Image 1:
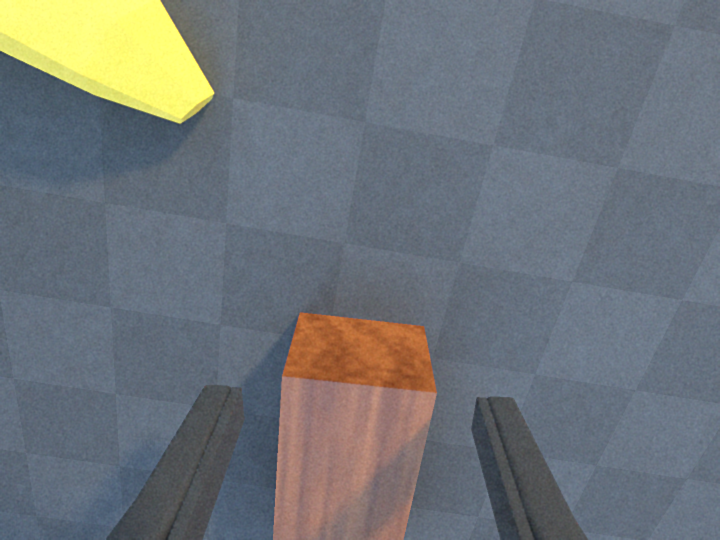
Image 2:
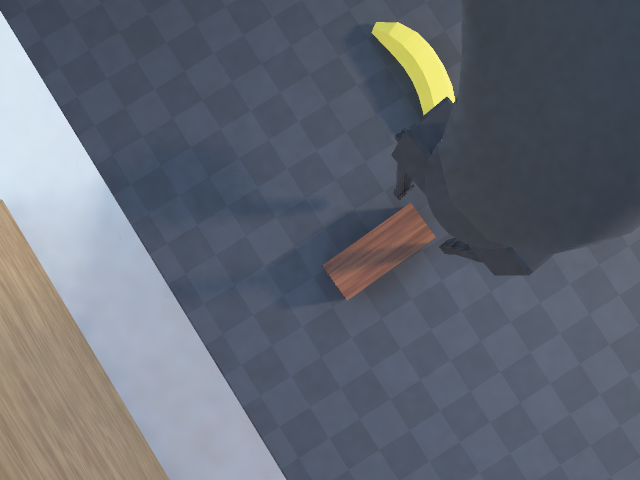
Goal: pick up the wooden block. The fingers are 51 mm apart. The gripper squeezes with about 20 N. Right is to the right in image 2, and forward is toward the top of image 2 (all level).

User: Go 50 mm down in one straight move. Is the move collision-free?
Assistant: No
